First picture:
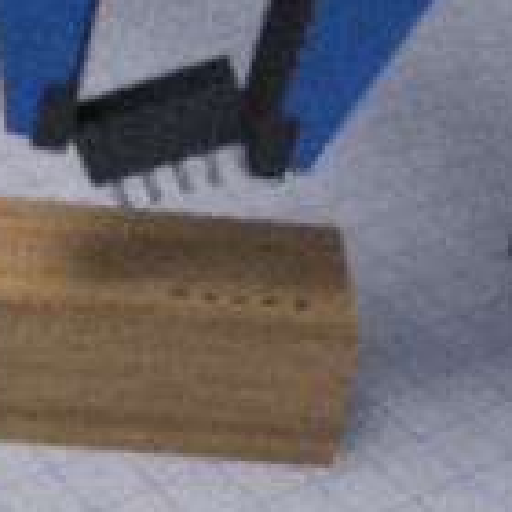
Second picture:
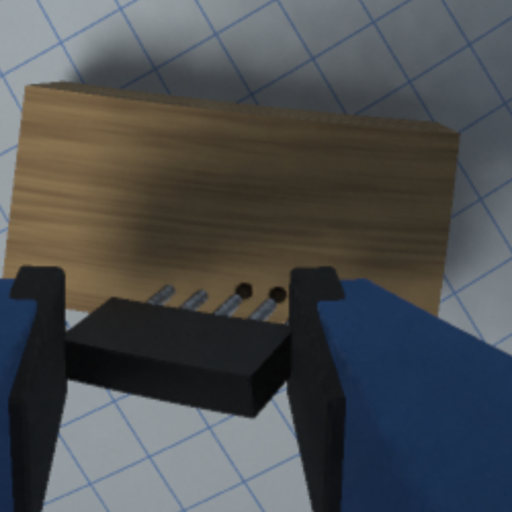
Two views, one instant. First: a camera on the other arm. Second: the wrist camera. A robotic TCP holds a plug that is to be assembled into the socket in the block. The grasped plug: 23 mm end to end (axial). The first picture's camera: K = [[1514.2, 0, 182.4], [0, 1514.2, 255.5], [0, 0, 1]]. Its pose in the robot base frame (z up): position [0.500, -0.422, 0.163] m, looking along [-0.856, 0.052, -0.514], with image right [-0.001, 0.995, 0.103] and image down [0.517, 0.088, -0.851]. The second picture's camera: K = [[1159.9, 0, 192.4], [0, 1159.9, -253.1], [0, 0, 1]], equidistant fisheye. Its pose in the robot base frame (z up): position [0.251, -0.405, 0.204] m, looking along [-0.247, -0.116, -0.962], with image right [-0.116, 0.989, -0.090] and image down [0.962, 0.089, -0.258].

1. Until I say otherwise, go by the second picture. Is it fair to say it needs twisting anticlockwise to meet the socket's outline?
No
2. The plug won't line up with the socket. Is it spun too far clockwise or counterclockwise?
It's spun 7° too far counterclockwise.
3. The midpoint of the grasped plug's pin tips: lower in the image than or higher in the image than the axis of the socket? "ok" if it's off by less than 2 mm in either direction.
Higher
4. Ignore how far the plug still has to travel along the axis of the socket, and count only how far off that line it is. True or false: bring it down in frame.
True
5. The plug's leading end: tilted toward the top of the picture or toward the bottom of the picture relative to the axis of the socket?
Up
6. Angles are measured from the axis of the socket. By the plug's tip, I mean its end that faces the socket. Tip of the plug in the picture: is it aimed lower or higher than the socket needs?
higher
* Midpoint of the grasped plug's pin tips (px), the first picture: [187, 191]
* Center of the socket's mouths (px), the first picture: [241, 298]
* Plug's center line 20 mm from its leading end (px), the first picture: [152, 104]
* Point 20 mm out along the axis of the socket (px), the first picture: [256, 193]
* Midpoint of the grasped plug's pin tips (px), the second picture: [235, 300]
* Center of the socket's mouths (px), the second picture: [312, 298]
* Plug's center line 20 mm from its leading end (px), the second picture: [162, 369]
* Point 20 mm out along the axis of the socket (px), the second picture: [313, 329]
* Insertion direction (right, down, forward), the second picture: [0.09, 0.26, 0.96]
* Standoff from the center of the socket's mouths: 17.9 mm
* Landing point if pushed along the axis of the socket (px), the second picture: [241, 275]
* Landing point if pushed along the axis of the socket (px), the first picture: [176, 284]
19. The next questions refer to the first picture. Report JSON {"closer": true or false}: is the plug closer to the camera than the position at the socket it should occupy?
{"closer": false}
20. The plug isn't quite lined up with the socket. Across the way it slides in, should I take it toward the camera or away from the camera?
toward
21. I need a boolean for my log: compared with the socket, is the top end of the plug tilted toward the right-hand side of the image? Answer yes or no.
no
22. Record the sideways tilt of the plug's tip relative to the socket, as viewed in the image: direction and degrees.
Right, 19°
